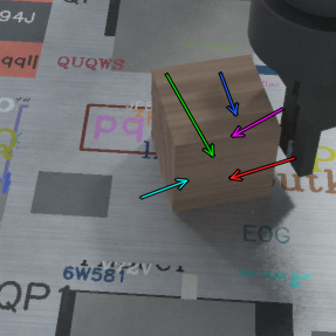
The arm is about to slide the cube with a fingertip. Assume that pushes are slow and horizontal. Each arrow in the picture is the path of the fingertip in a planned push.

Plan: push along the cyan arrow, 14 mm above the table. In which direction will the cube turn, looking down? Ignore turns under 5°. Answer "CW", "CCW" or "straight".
CCW

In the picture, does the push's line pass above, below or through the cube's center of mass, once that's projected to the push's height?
Below it

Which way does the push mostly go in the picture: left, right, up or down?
right

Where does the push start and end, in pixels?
From (141, 197) to (186, 180)
